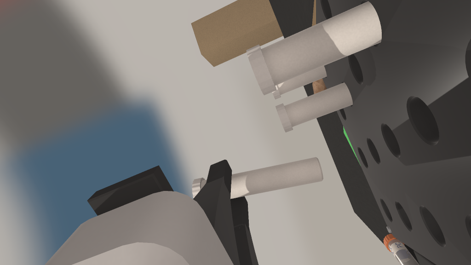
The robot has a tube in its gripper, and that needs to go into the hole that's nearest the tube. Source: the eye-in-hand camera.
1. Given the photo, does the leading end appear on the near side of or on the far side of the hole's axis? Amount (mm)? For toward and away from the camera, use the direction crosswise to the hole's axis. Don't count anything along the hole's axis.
Can't tell exactly from this view: probably between 4.0 mm to the near side and 8.0 mm to the far side. I'd look again from closer, or from another side.
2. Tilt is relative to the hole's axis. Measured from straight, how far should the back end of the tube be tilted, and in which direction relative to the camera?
6°, away from the camera
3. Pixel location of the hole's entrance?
(373, 150)
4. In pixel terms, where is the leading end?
(320, 168)
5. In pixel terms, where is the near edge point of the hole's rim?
(376, 149)
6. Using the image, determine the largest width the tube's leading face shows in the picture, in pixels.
22 px
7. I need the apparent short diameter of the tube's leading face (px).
3 px
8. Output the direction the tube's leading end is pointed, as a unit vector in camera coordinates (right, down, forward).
[0.96, -0.22, -0.14]
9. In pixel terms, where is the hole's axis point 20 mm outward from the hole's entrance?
(342, 160)
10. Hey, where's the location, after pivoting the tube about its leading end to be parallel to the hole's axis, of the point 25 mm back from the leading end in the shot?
(284, 180)
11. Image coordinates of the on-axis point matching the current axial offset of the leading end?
(319, 168)
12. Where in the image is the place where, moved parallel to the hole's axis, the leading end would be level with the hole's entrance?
(373, 151)
